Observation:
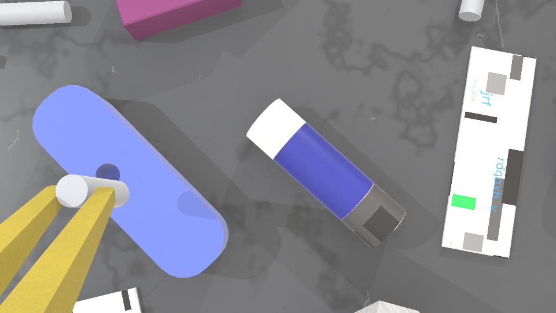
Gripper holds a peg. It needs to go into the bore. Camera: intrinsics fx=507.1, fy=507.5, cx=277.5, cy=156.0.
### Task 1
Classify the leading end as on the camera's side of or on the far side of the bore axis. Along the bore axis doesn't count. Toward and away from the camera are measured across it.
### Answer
Camera's side
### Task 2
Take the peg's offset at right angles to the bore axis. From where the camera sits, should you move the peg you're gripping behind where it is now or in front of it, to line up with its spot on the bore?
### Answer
Behind
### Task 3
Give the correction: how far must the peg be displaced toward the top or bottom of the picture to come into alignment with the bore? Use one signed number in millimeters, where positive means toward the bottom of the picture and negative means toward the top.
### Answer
-6.2 mm
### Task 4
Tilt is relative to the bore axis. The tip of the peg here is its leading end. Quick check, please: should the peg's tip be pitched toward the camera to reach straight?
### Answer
No
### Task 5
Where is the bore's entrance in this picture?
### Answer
(107, 175)
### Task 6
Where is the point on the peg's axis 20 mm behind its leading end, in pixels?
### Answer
(92, 192)
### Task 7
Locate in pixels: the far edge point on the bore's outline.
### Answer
(95, 173)
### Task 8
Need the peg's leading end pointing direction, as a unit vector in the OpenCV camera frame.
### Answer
[0.05, 0.10, 0.99]
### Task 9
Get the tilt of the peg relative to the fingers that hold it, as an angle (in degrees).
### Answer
30
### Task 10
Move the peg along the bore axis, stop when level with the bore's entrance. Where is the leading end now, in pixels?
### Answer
(133, 195)
